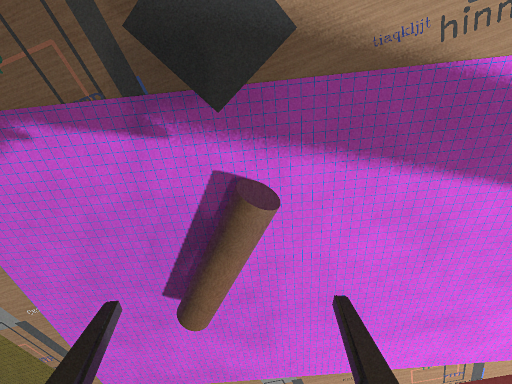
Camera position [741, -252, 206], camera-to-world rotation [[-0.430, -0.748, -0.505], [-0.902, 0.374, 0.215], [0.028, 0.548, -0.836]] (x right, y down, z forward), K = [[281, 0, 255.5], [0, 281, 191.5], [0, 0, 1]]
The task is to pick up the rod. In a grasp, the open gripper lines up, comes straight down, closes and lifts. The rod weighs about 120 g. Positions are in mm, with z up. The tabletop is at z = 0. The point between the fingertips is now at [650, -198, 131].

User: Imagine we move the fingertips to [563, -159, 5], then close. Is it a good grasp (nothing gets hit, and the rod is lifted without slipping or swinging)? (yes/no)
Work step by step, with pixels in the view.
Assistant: Open fingertips: [196, 251] and [288, 249]
Their height above the table: 5 mm
Way in: clear.
The fingers overlap it by 34 mm from their tips.
Width at the pads: 44 mm
Once gripped, the pads press on it about 25° from head-on.
Weight: about 120 g
Center of mass: [221, 263], 2 mm horizontally from the middle of where it's gripped
The pads can hold that.
Answer: yes

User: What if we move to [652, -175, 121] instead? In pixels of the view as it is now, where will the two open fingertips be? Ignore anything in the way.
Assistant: [88, 296] and [281, 292]

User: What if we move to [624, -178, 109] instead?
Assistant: [138, 304] and [301, 300]

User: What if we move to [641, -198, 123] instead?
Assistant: [140, 300] and [334, 295]

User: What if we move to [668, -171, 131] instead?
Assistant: [39, 299] and [258, 294]
